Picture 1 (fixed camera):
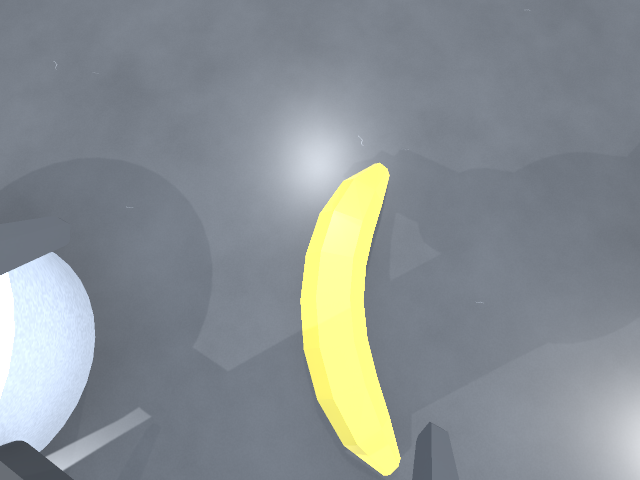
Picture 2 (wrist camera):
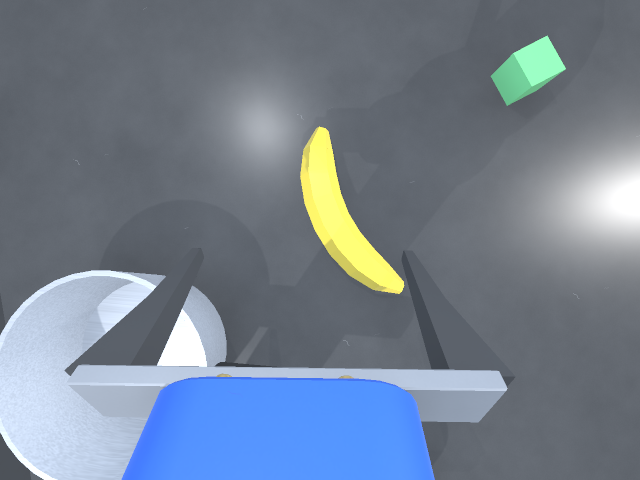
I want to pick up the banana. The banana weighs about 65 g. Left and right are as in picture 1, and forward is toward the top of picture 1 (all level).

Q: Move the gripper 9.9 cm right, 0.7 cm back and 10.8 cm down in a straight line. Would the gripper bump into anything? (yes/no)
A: yes
